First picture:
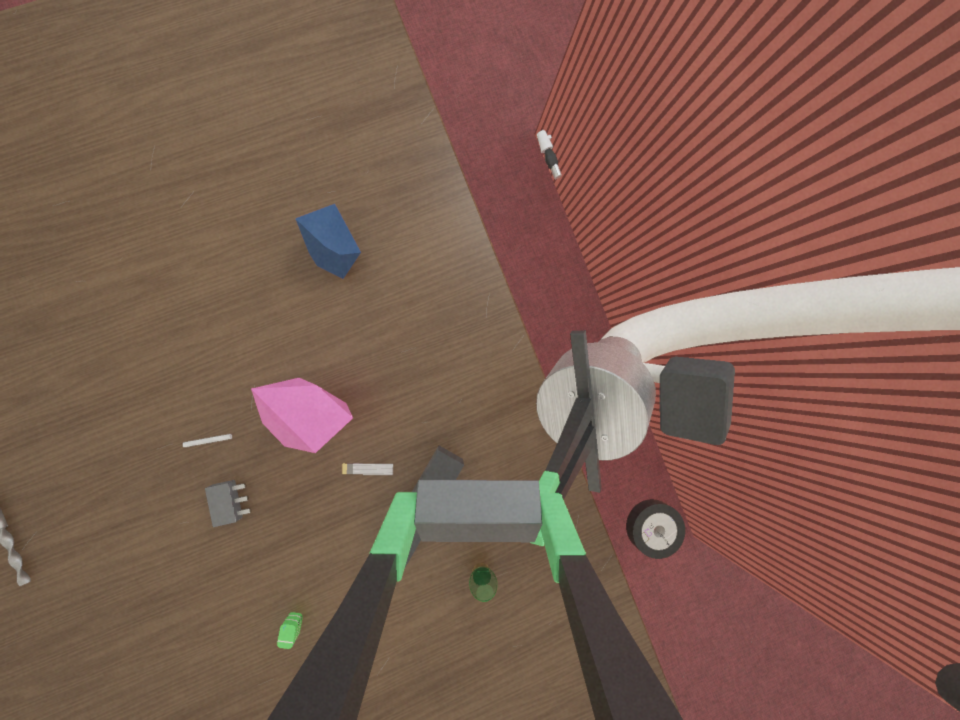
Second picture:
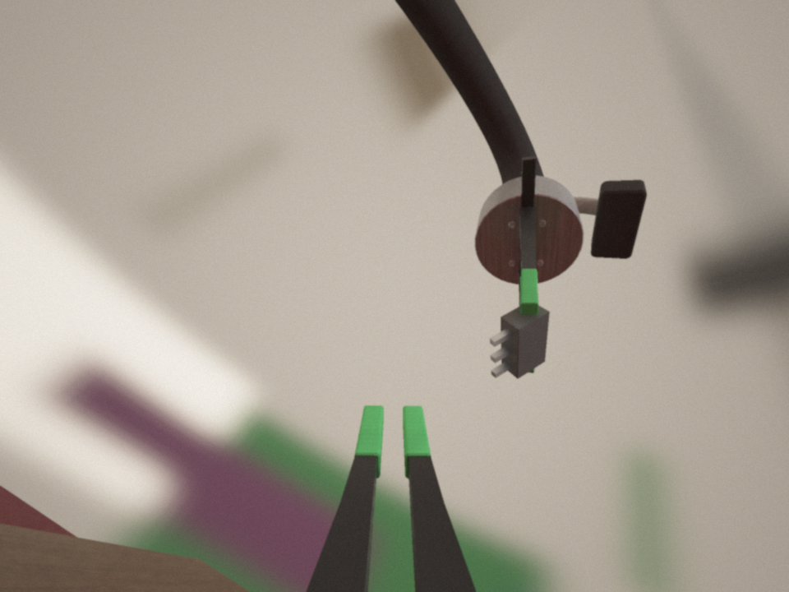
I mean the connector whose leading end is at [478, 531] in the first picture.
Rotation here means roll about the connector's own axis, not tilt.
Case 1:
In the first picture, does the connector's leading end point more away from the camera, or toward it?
away
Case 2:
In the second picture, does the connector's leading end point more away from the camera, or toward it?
toward
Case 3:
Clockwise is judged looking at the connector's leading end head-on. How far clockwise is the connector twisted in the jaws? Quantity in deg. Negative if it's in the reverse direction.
0
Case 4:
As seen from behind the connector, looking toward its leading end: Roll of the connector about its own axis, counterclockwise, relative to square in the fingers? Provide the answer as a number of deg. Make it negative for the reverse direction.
0
